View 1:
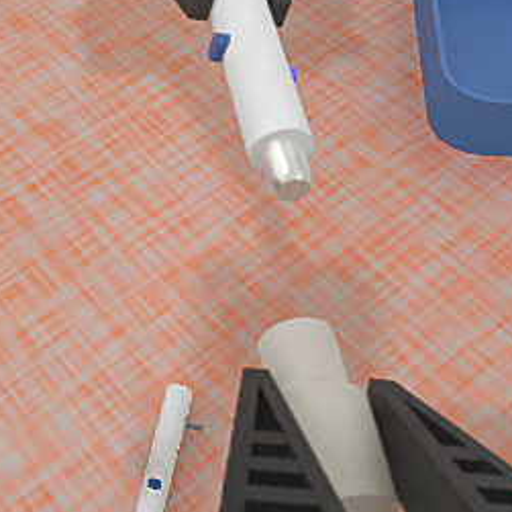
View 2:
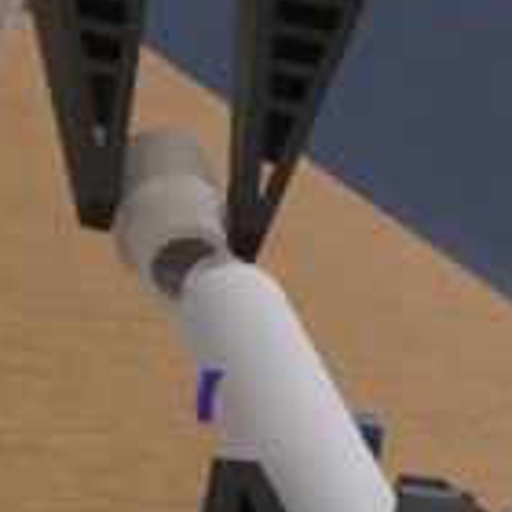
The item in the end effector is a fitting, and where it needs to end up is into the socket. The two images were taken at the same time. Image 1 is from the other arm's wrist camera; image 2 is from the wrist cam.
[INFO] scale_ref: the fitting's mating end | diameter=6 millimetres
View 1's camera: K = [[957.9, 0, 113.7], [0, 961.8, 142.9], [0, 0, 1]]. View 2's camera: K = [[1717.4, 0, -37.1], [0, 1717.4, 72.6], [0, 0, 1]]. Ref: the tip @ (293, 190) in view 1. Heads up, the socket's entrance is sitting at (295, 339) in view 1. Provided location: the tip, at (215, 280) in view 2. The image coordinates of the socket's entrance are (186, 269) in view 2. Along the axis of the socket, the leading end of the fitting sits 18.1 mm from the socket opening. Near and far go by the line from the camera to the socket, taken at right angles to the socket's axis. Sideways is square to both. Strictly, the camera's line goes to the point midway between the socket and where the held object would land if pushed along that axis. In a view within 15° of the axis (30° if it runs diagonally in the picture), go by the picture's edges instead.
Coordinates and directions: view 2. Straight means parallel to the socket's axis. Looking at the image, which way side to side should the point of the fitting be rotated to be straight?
Right
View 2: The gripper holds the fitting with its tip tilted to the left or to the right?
The tip is tilted to the left.
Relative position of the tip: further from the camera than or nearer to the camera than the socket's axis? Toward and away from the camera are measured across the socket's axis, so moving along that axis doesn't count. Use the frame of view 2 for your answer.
nearer
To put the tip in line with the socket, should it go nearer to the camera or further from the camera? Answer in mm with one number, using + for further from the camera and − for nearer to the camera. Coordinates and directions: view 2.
+7
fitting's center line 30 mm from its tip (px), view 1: (247, 39)
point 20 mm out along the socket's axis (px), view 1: (263, 214)
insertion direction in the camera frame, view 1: [0.09, 0.71, -0.69]
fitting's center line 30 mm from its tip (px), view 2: (298, 458)
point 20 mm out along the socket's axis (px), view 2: (221, 367)
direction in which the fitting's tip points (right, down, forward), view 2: [-0.05, -0.29, 0.95]
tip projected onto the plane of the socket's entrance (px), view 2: (184, 199)
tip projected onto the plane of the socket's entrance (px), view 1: (327, 305)
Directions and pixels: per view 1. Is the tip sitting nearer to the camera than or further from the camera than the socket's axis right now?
nearer
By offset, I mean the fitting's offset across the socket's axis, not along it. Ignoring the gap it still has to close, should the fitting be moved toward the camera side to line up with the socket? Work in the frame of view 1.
No
